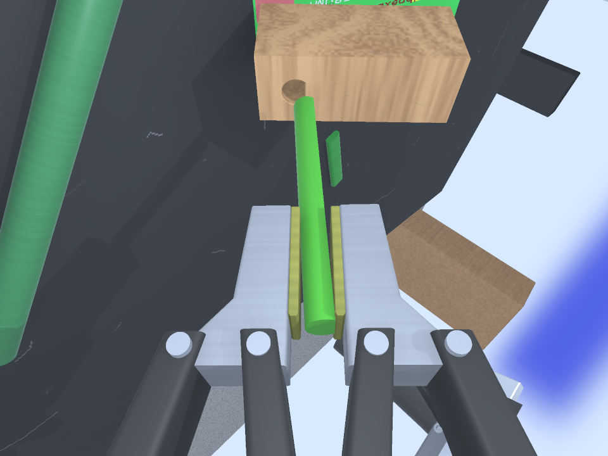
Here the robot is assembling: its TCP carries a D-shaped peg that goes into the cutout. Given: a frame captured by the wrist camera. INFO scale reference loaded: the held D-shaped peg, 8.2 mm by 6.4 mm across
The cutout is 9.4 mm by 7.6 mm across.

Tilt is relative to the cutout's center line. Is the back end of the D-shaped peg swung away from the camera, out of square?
No

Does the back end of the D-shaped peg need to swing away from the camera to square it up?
Yes

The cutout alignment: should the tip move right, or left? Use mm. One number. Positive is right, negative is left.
-3

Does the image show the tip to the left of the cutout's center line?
no

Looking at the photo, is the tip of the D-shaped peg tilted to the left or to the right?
To the left.

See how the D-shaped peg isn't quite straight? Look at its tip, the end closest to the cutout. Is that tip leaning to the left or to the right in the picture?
Left

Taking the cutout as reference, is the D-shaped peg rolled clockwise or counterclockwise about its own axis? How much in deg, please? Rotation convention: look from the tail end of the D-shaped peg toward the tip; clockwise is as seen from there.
3 degrees counterclockwise

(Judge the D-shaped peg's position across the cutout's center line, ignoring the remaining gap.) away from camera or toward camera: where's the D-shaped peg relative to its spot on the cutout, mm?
away from camera, 1 mm

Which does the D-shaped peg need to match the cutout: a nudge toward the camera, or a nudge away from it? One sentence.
It needs a nudge toward the camera.

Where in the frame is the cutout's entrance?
[295, 92]

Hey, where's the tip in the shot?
[306, 107]

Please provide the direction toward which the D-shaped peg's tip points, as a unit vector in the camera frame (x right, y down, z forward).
[-0.04, -0.80, 0.60]

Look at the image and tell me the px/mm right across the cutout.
3.1

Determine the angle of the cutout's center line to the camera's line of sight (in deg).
37

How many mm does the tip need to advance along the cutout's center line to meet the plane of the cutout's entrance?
6 mm

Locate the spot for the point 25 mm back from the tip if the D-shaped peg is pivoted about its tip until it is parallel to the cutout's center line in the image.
[306, 164]

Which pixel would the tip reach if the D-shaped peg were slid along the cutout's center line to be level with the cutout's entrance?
[306, 96]
